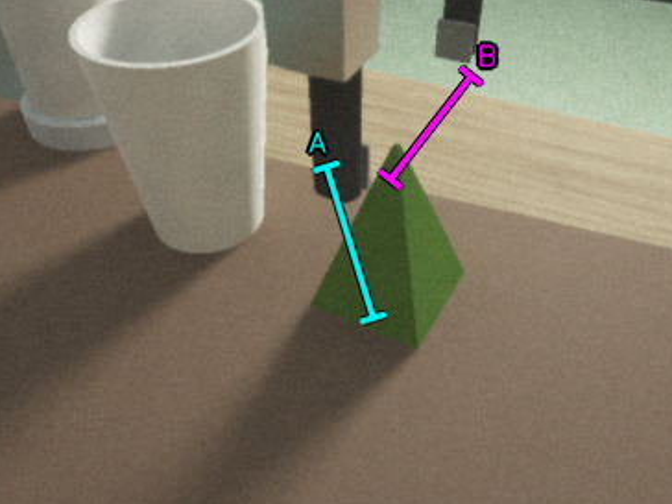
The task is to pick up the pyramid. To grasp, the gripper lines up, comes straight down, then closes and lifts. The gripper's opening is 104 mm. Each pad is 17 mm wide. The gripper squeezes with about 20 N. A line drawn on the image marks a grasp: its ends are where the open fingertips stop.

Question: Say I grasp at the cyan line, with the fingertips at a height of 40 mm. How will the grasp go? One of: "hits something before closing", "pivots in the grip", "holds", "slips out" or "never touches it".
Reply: slips out
